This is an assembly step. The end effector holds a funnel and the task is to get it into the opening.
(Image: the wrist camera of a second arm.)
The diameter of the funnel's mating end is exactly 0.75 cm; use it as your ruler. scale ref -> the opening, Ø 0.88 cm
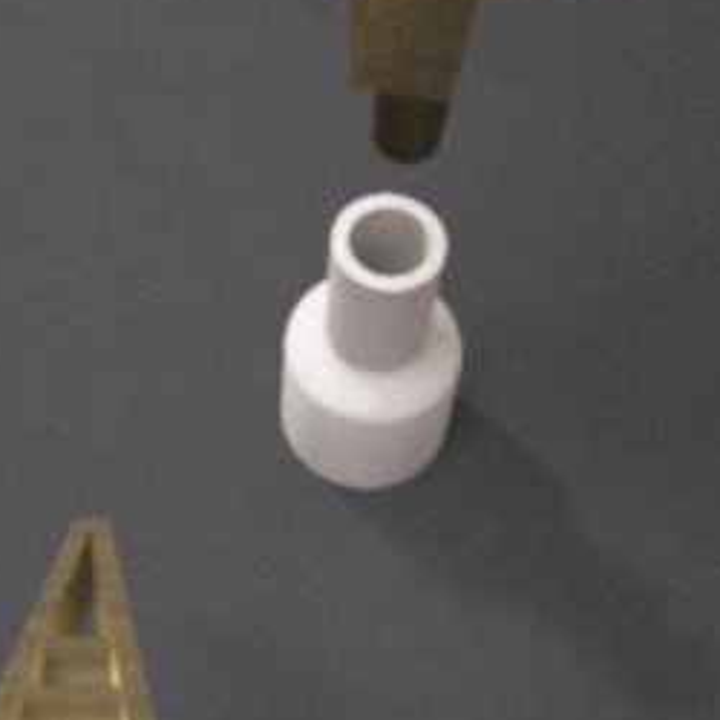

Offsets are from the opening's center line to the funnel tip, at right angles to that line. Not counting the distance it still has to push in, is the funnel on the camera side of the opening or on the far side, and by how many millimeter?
On the camera side, 8.0 mm.

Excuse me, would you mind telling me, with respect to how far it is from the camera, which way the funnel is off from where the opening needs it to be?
Too near the camera
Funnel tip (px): (406, 135)
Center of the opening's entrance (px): (389, 241)
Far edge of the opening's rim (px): (394, 207)
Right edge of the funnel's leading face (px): (440, 140)
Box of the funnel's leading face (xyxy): [372, 106, 440, 164]
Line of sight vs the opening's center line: 34°
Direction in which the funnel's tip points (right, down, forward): [-0.03, 0.47, 0.88]
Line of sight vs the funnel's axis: 32°
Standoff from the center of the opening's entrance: 29.0 mm
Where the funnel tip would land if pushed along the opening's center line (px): (381, 306)
